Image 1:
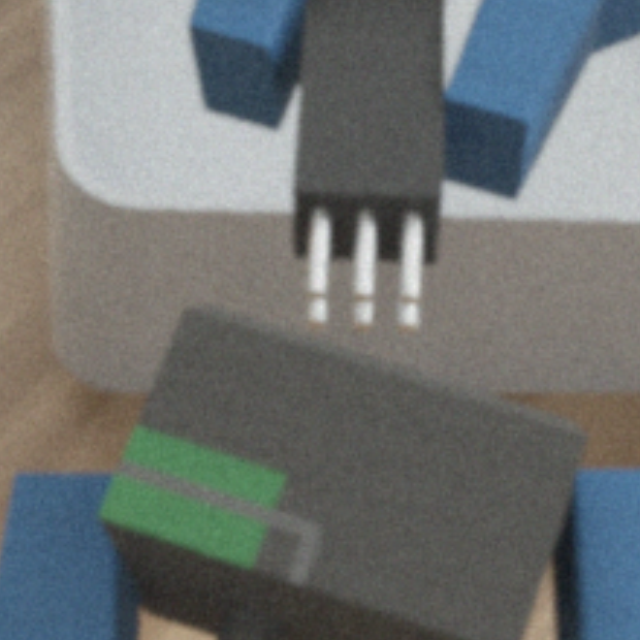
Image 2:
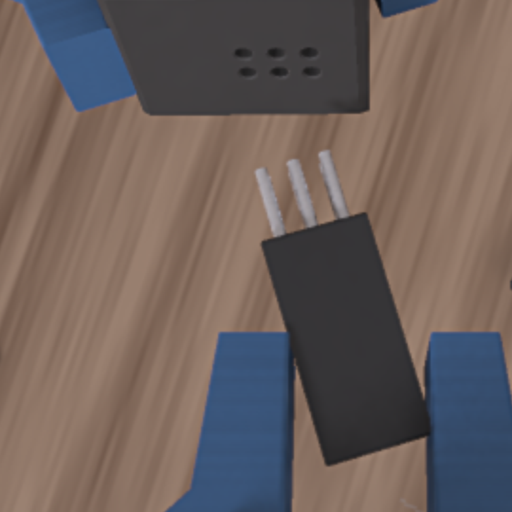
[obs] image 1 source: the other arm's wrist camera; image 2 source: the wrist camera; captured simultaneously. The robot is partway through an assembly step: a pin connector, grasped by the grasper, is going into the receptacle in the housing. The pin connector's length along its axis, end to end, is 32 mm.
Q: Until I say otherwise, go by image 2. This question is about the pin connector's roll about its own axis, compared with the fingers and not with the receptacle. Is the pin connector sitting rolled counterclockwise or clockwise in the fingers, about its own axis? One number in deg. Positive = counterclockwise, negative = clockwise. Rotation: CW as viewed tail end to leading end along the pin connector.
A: -2
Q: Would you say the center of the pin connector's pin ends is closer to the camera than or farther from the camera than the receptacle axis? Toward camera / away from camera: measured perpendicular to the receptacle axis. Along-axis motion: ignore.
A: Farther
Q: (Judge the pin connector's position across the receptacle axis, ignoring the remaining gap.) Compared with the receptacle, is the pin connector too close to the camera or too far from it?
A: Too far
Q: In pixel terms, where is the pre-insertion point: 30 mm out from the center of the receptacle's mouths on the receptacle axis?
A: (269, 327)
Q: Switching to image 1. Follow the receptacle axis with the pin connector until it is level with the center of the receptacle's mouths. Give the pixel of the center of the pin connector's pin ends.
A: (318, 426)
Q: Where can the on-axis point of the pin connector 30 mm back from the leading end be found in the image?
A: (375, 29)
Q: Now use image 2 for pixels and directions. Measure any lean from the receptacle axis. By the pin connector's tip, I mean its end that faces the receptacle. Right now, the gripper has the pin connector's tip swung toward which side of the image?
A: Left
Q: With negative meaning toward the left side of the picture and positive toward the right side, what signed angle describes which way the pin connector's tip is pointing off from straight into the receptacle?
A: -18°
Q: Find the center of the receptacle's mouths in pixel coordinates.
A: (278, 63)
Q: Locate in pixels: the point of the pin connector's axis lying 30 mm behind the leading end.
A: (373, 432)
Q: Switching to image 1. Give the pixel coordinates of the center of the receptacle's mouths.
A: (336, 409)
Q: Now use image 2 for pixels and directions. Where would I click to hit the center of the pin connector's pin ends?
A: (293, 166)
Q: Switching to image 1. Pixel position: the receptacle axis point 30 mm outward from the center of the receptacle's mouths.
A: (466, 63)
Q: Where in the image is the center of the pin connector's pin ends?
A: (362, 312)
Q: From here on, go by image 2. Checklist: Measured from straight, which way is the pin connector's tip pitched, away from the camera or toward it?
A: The tip is pitched 11° toward the camera.
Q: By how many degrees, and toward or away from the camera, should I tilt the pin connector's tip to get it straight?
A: 11 degrees, away from the camera.
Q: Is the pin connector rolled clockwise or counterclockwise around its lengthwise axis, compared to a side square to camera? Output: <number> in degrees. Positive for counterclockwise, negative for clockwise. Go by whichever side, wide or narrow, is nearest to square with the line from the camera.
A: -3
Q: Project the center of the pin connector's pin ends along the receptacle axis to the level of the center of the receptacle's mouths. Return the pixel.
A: (295, 88)
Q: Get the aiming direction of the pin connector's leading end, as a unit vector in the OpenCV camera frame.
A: [-0.29, -0.95, 0.13]
